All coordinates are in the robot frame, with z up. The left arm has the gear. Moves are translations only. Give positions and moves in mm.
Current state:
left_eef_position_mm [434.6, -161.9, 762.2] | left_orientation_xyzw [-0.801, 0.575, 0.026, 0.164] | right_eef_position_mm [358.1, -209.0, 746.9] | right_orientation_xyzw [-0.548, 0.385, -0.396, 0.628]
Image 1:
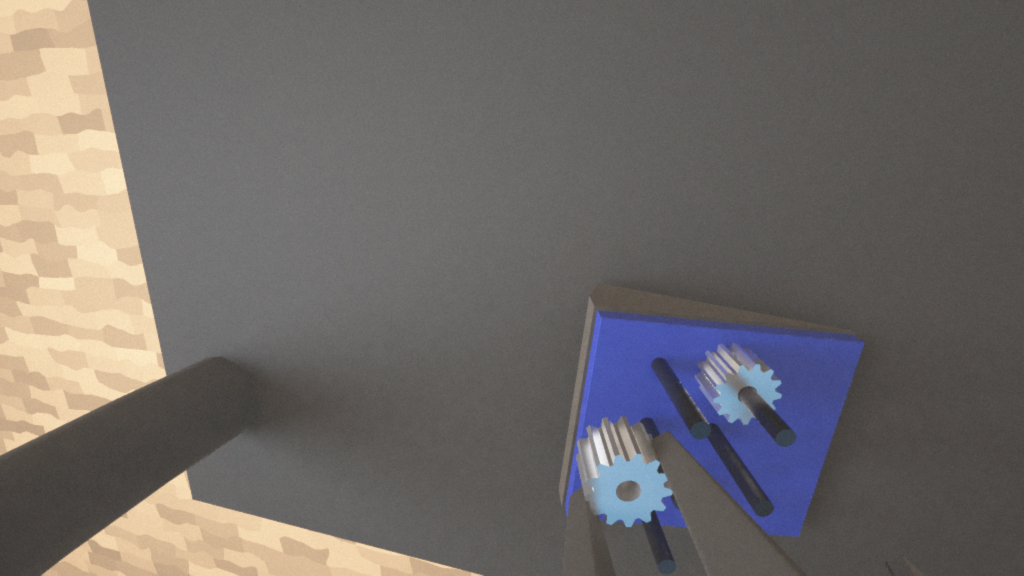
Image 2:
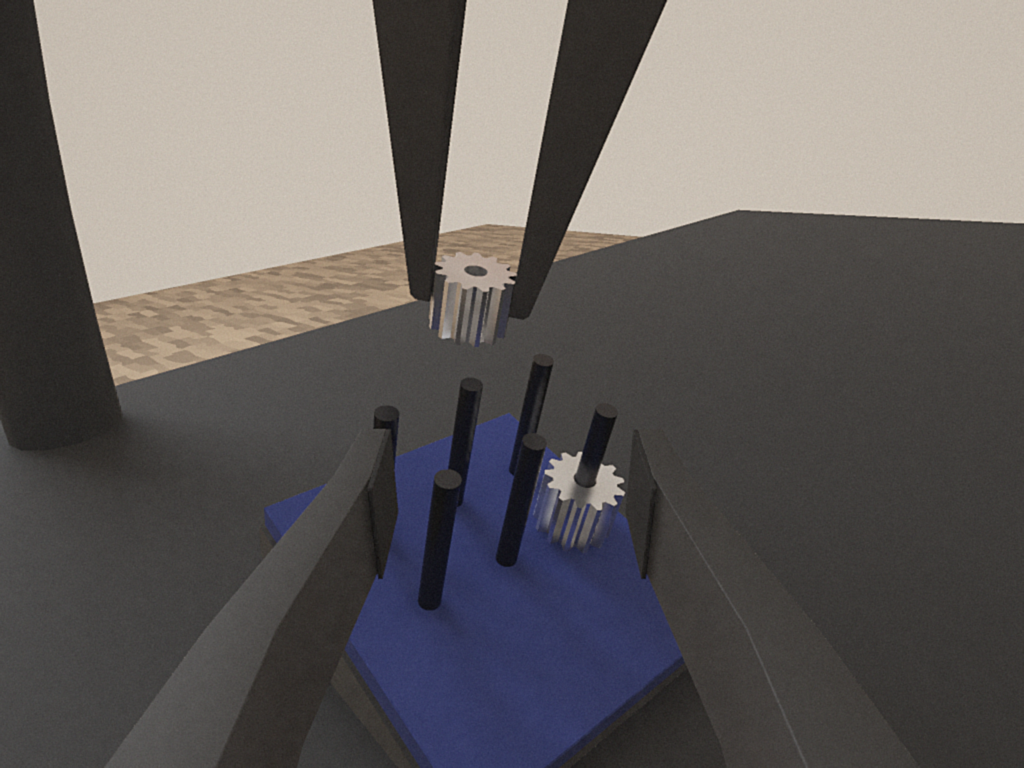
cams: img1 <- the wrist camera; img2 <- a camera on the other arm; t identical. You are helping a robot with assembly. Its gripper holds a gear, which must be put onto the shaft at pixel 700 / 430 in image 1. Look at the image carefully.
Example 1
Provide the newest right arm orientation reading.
[-0.548, 0.385, -0.396, 0.628]

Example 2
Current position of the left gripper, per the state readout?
[434.6, -161.9, 762.2]
